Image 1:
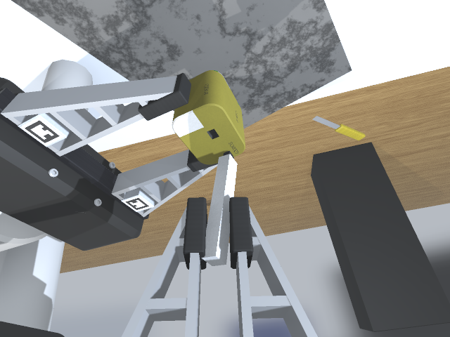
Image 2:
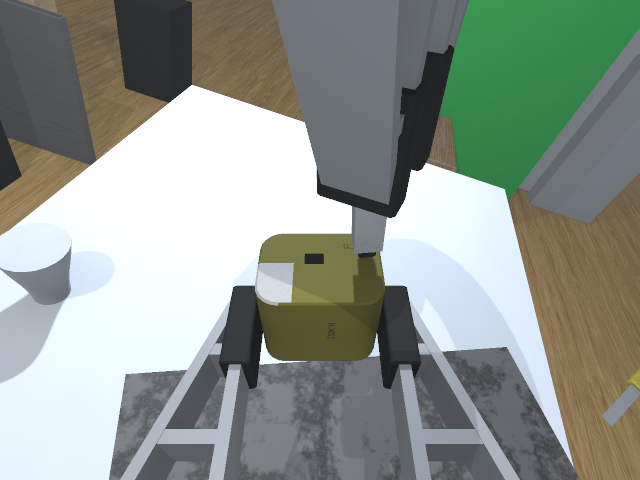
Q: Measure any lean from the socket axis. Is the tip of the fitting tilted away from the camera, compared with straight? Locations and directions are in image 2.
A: Yes

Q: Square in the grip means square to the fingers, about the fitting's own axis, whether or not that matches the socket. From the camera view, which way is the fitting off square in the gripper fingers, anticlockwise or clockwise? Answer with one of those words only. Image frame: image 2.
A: anticlockwise

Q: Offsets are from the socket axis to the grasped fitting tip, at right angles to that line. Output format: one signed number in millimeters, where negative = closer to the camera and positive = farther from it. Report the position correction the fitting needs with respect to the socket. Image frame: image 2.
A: -2.6

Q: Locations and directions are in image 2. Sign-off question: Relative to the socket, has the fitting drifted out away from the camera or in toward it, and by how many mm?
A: Out away from the camera, 2.6 mm

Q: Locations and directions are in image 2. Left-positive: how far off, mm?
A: -15.4 mm

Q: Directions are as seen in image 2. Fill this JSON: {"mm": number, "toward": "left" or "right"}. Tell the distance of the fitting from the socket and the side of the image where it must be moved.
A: {"mm": 15.4, "toward": "left"}

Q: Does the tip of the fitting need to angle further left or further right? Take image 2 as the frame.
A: Further left
